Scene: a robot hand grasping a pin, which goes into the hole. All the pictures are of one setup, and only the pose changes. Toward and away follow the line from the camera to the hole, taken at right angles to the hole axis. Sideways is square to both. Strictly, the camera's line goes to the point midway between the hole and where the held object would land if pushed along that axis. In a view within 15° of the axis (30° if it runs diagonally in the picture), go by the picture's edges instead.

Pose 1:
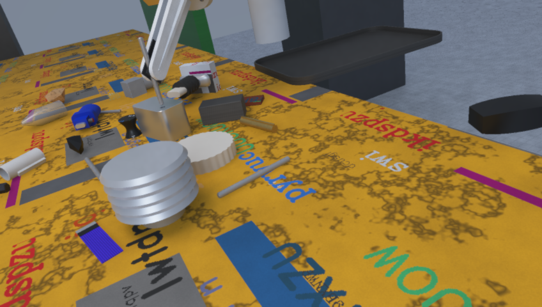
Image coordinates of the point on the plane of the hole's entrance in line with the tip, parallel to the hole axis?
(162, 107)
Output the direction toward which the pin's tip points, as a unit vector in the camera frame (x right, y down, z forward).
[0.18, 0.88, 0.44]

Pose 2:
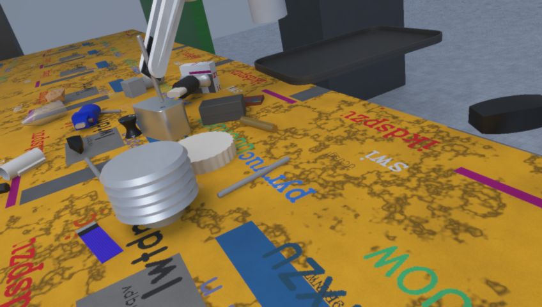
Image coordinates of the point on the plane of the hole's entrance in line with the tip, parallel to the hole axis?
(163, 106)
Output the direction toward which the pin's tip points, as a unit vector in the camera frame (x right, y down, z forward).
[0.19, 0.85, 0.49]

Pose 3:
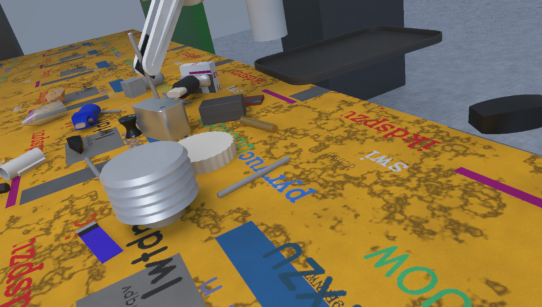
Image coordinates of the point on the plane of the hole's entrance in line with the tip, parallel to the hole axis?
(160, 107)
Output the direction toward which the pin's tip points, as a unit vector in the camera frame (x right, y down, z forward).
[0.24, 0.83, 0.51]

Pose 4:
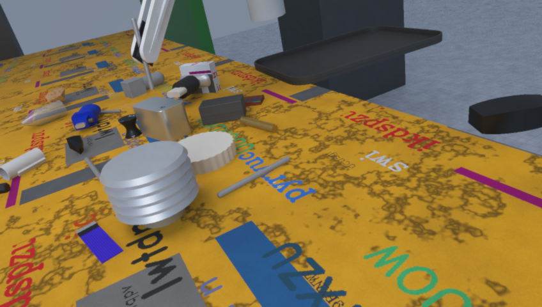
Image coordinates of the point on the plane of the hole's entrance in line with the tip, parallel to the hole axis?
(158, 108)
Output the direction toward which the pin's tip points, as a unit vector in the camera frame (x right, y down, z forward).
[0.15, 0.91, 0.38]

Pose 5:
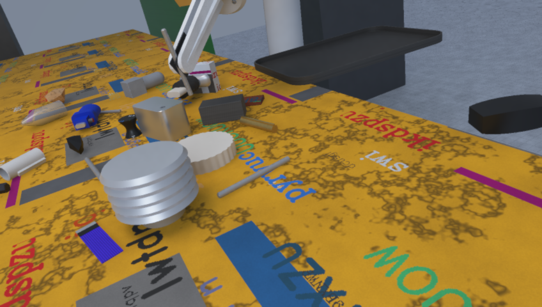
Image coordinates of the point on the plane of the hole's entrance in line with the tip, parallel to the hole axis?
(193, 103)
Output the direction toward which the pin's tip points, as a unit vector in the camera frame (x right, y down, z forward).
[0.25, 0.78, 0.58]

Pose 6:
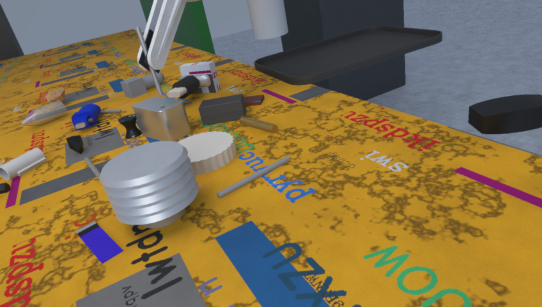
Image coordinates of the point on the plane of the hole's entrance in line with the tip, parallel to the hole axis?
(164, 105)
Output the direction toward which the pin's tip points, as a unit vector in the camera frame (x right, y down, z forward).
[0.25, 0.92, 0.31]

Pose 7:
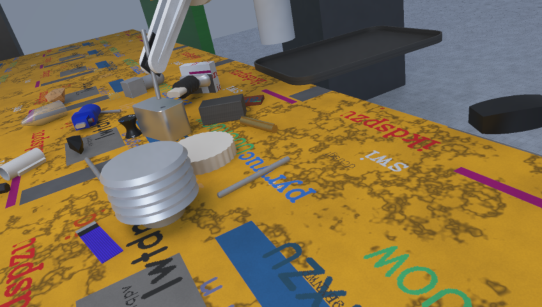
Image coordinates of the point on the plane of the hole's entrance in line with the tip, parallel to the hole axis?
(161, 107)
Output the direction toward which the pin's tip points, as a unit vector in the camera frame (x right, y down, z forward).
[0.14, 0.94, 0.30]

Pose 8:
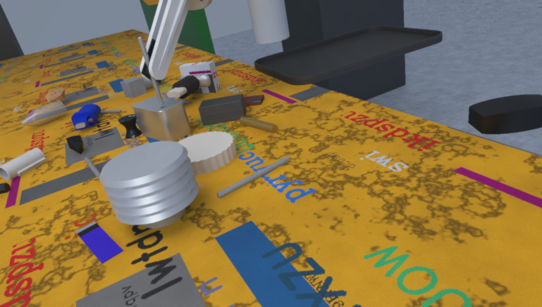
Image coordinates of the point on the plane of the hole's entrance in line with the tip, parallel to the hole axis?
(162, 107)
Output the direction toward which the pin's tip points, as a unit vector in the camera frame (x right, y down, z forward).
[0.18, 0.88, 0.44]
